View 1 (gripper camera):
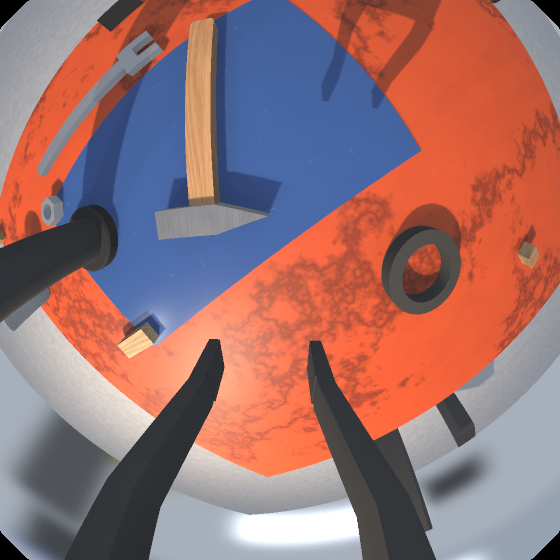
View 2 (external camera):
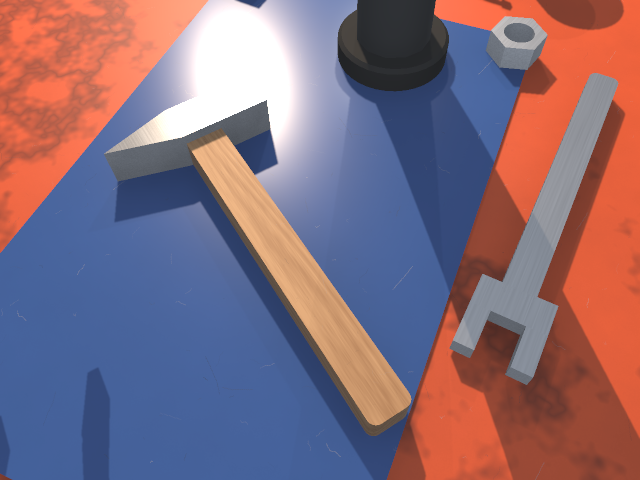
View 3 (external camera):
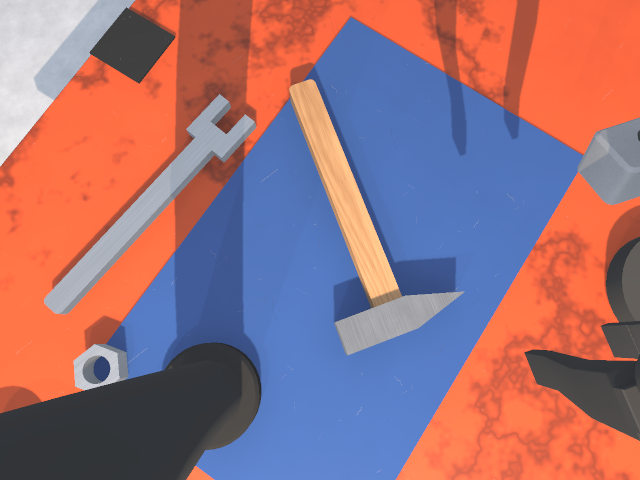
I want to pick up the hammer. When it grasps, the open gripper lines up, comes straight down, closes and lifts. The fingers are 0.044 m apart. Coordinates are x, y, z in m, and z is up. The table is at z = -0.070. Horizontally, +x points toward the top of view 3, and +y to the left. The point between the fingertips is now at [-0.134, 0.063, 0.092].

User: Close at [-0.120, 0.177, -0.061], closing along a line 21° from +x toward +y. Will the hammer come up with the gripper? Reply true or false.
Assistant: true
